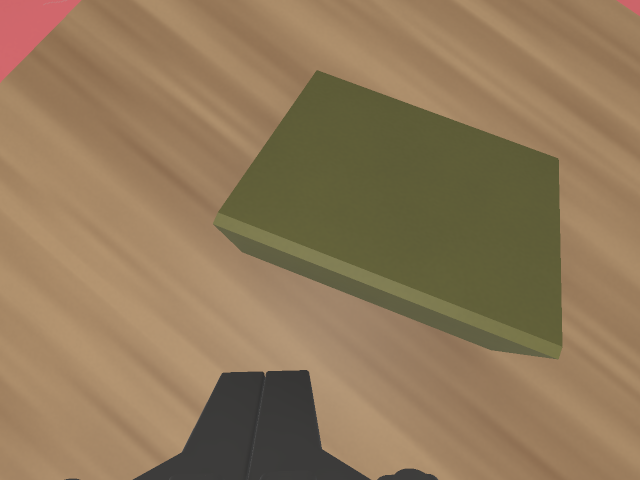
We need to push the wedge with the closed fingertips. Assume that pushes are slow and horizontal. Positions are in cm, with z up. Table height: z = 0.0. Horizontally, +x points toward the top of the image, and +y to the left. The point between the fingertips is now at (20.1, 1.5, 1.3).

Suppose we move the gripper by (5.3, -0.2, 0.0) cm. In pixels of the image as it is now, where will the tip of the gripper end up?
(282, 118)

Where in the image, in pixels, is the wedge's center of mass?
(397, 222)

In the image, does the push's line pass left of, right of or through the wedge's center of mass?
Left of it

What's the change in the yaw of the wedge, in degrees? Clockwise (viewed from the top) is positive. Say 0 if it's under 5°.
45

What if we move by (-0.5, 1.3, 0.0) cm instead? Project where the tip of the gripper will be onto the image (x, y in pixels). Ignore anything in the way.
(194, 424)
